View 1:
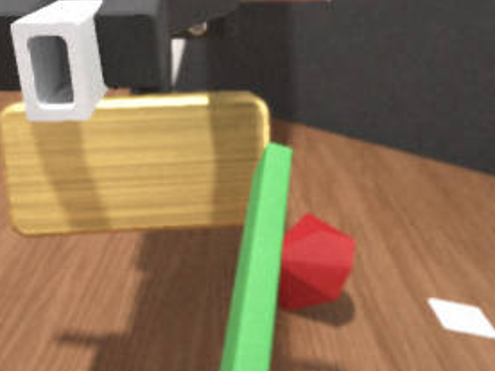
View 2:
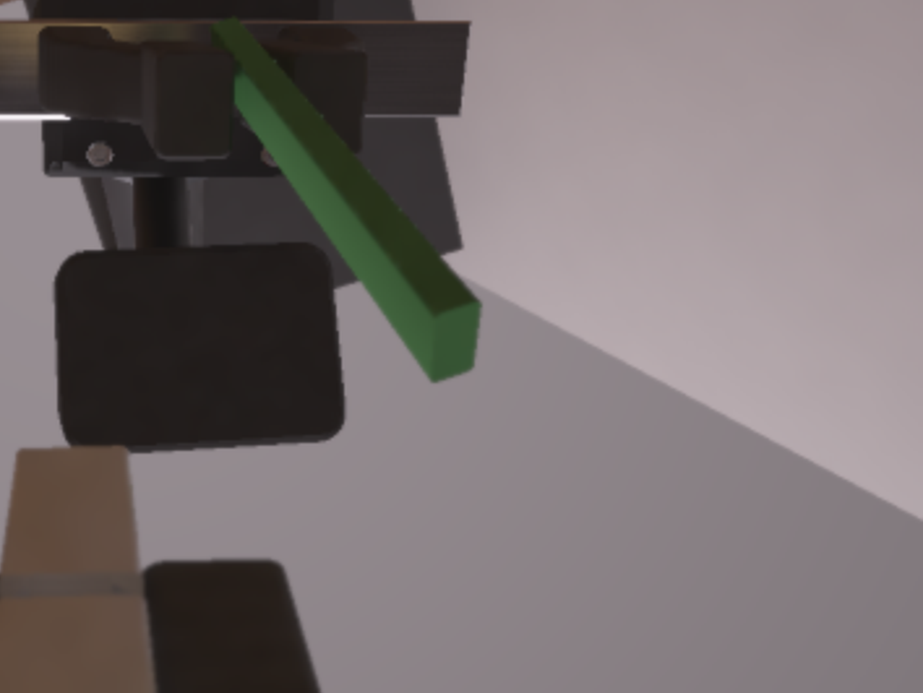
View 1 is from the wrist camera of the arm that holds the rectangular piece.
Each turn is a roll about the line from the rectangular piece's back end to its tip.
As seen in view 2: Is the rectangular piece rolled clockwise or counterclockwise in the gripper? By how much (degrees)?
counterclockwise, 14.2°
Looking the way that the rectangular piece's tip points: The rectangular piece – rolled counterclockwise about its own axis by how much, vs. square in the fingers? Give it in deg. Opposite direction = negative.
-14.2
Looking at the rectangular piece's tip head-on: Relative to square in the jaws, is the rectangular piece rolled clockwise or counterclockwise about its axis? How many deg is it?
counterclockwise, 14.2°
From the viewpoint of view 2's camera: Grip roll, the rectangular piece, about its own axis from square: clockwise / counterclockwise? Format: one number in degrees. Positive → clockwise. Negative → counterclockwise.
-14.2
